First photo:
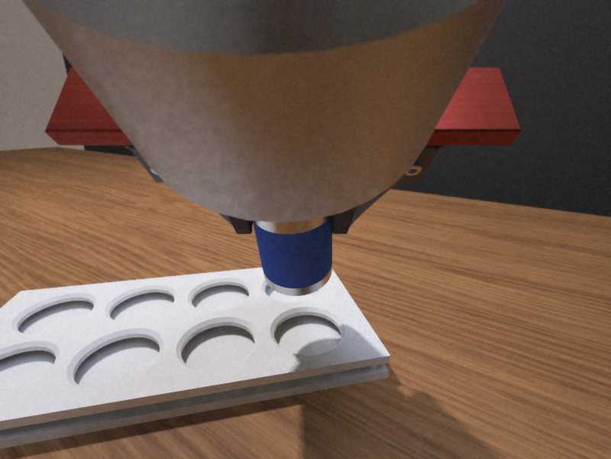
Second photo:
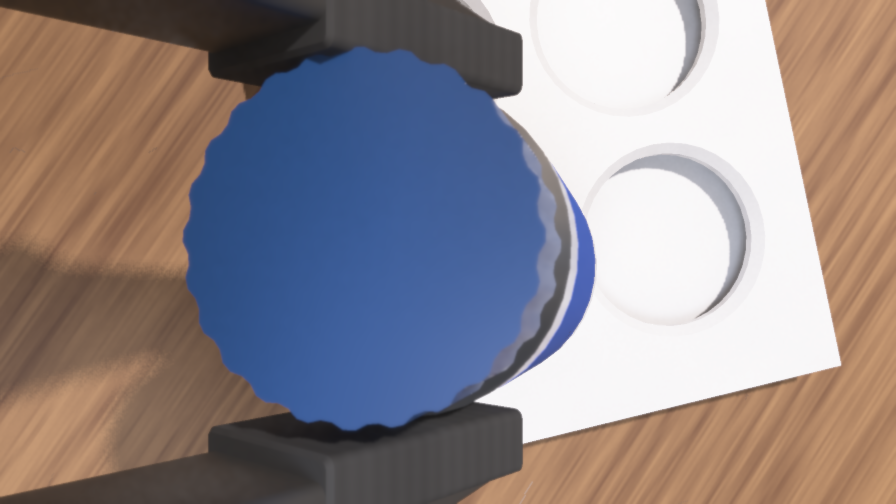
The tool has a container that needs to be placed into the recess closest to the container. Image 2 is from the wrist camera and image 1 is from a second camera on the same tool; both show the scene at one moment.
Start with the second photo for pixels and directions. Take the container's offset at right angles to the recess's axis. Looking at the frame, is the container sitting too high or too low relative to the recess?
Too high
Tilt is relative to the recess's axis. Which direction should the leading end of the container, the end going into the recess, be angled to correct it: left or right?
left
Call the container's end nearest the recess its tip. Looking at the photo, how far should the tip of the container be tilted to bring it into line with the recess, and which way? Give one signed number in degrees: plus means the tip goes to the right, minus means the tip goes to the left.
-19°
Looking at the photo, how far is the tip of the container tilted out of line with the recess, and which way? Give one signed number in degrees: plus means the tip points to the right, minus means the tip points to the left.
19°
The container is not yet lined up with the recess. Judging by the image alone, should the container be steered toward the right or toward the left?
Toward the left
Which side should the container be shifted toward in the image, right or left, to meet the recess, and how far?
Left, 2.2 mm
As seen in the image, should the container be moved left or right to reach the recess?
Left
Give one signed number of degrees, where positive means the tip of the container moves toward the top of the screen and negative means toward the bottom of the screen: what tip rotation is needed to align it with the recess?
4
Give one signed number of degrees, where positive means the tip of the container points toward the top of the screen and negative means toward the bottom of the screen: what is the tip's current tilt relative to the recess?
-4
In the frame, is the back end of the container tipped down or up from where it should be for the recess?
up
